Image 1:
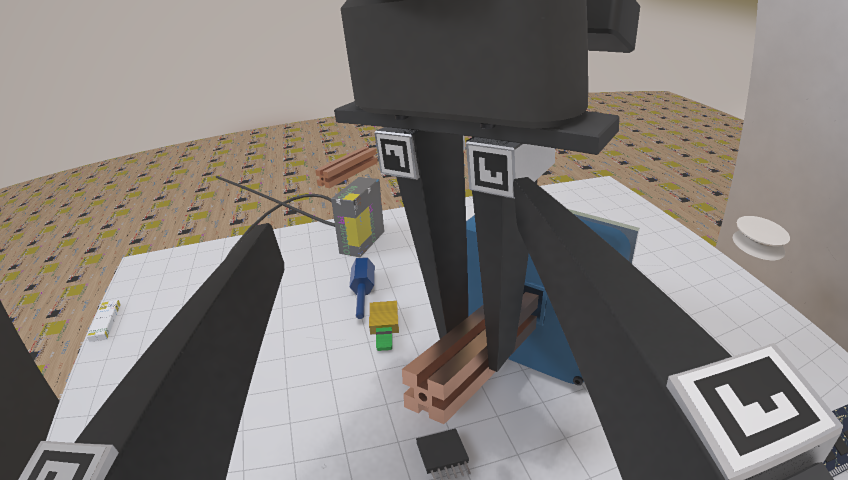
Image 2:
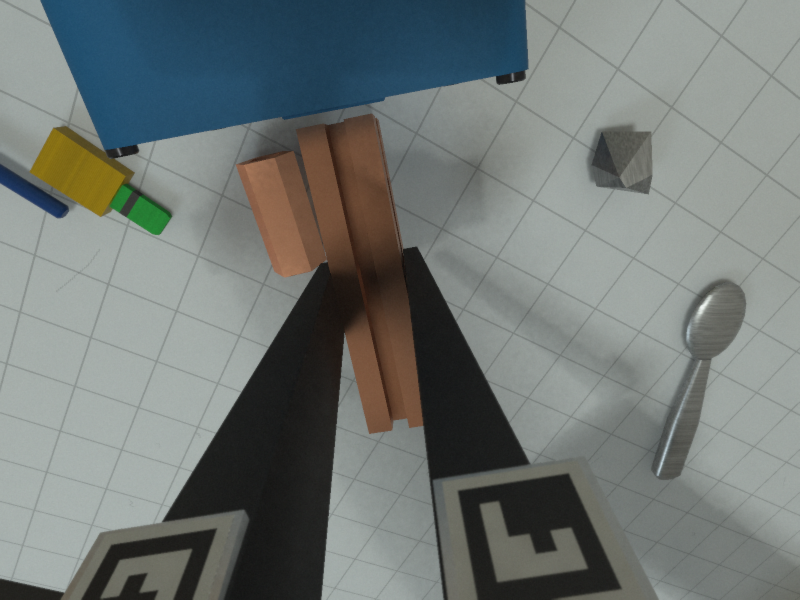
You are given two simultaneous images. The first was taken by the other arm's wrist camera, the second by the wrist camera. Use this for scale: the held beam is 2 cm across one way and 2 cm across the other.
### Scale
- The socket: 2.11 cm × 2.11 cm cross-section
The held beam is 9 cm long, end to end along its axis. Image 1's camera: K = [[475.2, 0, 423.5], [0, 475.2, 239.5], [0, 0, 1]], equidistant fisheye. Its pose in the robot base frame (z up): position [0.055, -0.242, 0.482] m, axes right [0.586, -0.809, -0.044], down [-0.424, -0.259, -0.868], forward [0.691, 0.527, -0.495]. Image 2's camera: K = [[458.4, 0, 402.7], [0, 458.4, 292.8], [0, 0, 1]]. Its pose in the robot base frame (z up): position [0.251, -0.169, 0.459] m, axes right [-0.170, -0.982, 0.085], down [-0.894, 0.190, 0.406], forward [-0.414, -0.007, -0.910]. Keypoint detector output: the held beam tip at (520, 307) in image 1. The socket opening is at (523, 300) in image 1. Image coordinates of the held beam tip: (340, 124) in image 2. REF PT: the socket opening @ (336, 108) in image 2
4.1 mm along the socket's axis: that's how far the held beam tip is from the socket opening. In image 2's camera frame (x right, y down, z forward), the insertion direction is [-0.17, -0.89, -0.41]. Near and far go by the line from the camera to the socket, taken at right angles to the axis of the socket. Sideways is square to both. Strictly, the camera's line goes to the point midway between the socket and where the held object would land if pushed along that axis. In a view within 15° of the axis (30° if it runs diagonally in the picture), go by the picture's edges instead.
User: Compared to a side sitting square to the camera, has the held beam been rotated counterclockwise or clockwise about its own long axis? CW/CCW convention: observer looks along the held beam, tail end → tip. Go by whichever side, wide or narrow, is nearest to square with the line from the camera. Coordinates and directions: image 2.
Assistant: counterclockwise
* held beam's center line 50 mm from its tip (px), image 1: (474, 351)

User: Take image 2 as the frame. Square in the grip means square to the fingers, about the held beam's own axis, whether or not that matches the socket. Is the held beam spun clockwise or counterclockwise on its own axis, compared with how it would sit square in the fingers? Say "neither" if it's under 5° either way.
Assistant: neither
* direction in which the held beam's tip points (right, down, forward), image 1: [0.58, -0.29, 0.76]
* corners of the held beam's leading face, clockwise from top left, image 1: (504, 287), (538, 295), (535, 328), (503, 319)
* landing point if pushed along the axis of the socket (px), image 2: (336, 108)

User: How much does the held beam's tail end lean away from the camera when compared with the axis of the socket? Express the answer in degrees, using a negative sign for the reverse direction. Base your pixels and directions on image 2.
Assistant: -9

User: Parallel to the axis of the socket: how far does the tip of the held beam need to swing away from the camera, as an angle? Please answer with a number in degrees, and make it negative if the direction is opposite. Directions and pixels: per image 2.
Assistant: -9
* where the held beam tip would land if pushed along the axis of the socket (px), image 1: (523, 303)
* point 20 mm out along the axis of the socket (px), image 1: (506, 321)

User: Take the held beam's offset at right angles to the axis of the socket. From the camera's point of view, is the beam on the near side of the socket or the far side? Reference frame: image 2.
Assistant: The far side.

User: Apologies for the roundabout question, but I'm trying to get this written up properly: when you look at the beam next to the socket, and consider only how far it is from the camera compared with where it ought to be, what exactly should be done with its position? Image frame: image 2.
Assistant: Move it closer to the camera
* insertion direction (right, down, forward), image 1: [0.59, -0.42, 0.69]
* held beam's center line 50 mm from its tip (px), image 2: (377, 295)
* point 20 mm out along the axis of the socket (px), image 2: (352, 182)
